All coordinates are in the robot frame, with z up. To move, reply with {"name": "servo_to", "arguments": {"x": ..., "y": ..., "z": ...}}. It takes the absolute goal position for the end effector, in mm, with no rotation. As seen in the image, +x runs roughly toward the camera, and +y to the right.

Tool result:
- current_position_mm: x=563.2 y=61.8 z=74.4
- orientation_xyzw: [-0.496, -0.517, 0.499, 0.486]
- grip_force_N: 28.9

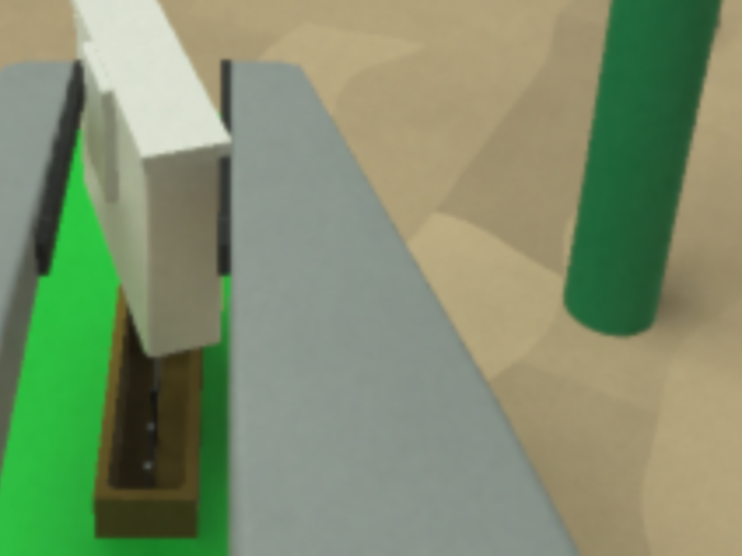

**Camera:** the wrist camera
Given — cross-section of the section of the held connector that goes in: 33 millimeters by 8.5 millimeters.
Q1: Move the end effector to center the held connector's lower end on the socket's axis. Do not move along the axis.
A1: {"name": "servo_to", "arguments": {"x": 565.5, "y": 62.4, "z": 74.4}}
